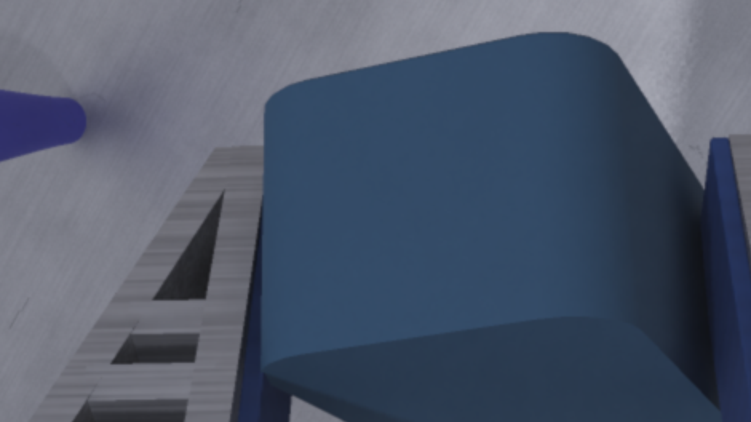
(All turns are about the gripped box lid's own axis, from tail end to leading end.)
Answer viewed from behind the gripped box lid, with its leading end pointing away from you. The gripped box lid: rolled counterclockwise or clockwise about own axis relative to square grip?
Counterclockwise
